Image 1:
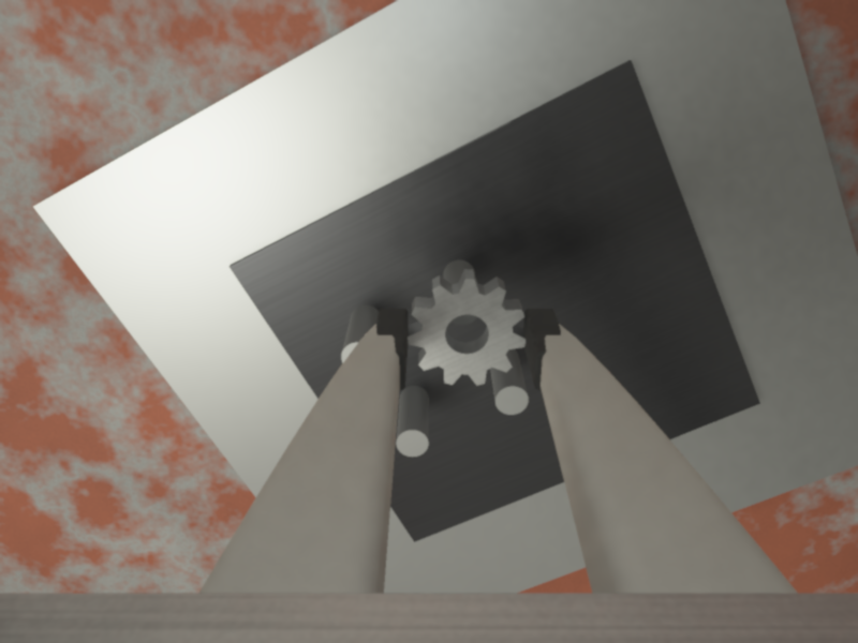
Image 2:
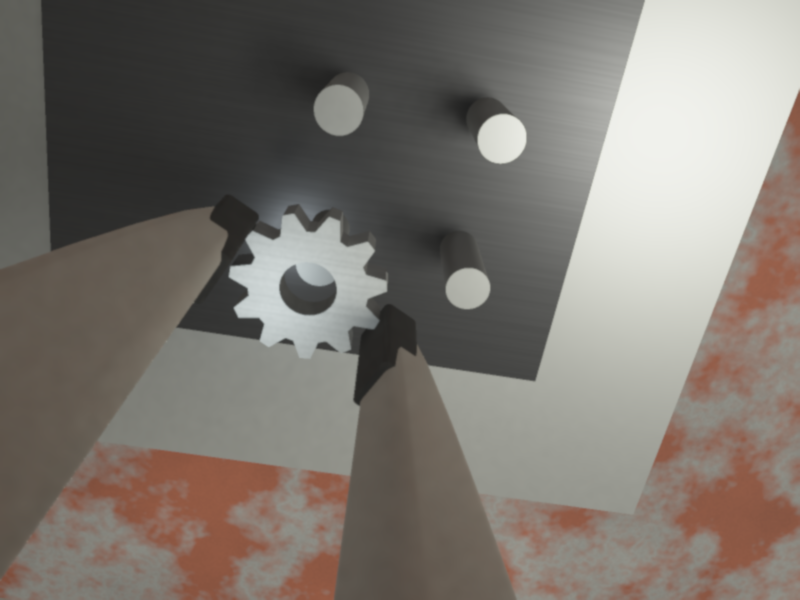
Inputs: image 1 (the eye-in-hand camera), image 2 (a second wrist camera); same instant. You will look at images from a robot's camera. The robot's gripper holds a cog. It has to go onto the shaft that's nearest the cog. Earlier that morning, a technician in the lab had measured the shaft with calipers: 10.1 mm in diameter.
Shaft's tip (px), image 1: [462, 309]
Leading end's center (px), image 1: [465, 323]
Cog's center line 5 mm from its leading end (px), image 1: [466, 331]
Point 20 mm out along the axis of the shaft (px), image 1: [465, 340]
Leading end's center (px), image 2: [312, 276]
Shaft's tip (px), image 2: [318, 265]
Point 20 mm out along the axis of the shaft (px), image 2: [307, 300]
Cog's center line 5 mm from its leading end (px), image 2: [309, 285]
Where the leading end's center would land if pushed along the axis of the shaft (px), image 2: [316, 262]
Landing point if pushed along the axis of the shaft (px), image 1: [464, 310]

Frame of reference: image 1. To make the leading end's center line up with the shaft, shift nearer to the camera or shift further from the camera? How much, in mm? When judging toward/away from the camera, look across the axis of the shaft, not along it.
Nearer, 0.4 mm

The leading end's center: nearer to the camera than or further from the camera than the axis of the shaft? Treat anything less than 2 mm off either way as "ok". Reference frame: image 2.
ok
